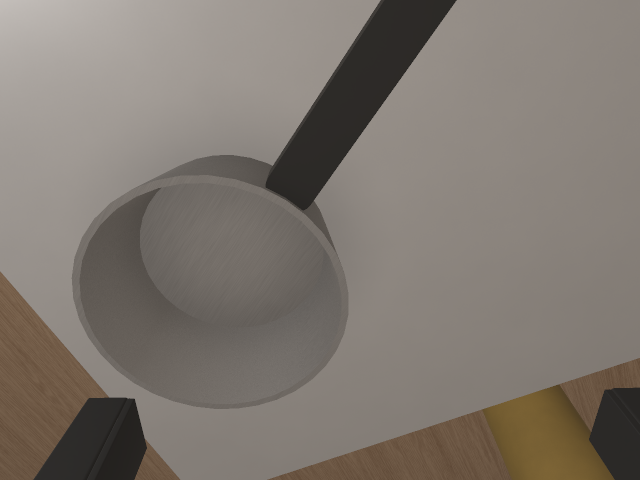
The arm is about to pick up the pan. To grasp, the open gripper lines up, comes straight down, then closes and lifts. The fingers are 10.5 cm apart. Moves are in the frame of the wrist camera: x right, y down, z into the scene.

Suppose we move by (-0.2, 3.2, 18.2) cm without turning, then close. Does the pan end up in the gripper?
No.
